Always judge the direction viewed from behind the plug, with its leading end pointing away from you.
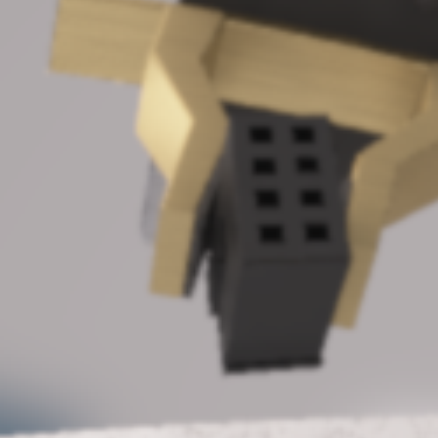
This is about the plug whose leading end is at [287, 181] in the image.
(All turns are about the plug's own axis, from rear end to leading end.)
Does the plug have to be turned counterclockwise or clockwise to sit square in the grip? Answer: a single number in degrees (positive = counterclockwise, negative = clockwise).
16.6
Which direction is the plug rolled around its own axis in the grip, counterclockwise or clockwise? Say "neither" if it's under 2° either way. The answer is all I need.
clockwise
